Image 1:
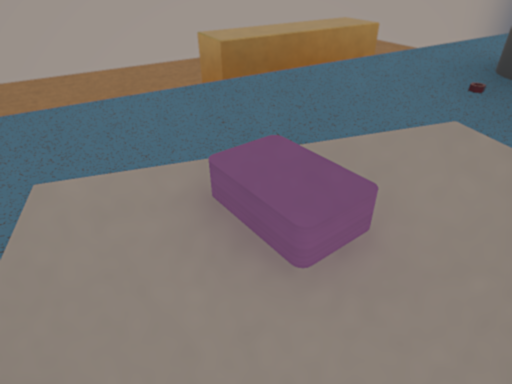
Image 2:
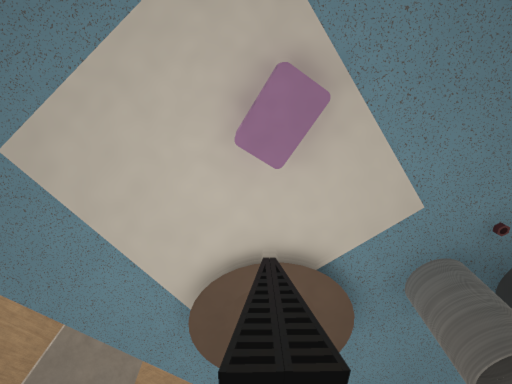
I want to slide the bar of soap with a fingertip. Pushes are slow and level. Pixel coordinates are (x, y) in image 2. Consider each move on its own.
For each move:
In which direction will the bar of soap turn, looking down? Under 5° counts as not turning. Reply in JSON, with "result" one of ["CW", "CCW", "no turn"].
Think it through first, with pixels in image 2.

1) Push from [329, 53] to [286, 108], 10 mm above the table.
Center of mass: [279, 117]
The line of the push goes through the center of mass.
That leaves almost no lever to turn it.
Answer: {"result": "no turn"}

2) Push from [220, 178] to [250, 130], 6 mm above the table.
Center of mass: [279, 117]
Looking along the push, its line passes 15 mm left of the center of mass.
Pushing on the left turns it clockwise.
Answer: {"result": "CW"}

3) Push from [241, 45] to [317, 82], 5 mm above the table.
Center of mass: [279, 117]
Looking along the push, its line passes 39 mm left of the center of mass.
Pushing on the left turns it clockwise.
Answer: {"result": "CW"}

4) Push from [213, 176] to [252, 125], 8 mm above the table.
Center of mass: [279, 117]
Looking along the push, its line passes 15 mm left of the center of mass.
Pushing on the left turns it clockwise.
Answer: {"result": "CW"}

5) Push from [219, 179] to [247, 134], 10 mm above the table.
Center of mass: [279, 117]
Looking along the push, its line passes 16 mm left of the center of mass.
Pushing on the left turns it clockwise.
Answer: {"result": "CW"}

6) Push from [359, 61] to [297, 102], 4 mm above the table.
Center of mass: [279, 117]
The line of the push goes through the center of mass.
That leaves almost no lever to turn it.
Answer: {"result": "no turn"}
